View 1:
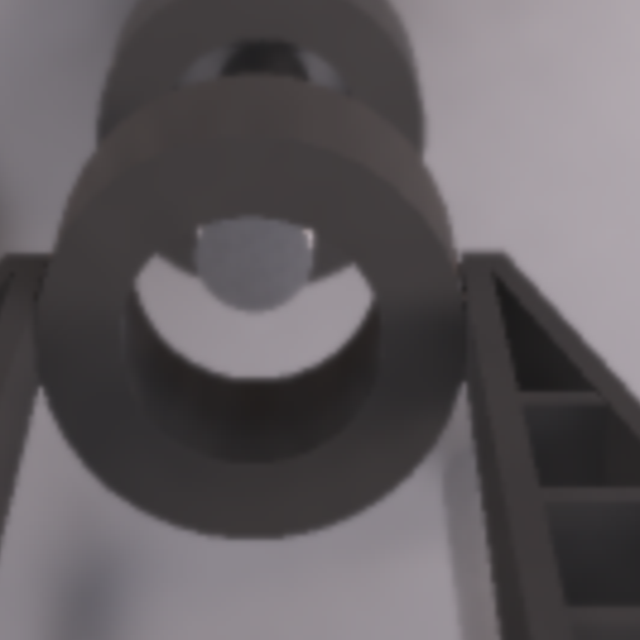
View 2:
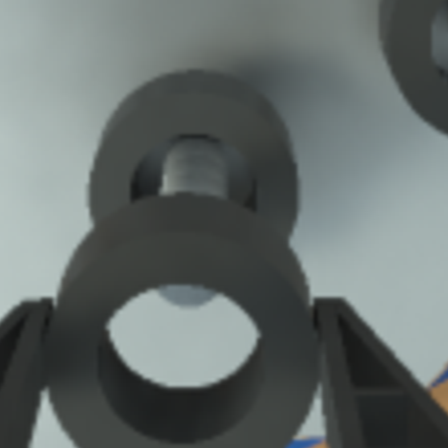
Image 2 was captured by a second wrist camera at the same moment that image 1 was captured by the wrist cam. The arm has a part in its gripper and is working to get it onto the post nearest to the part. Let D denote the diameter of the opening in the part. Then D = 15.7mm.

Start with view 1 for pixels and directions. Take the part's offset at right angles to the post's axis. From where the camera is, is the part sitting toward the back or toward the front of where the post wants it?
front

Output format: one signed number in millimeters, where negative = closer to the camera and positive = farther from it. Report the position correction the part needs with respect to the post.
2.1

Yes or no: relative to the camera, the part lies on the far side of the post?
No
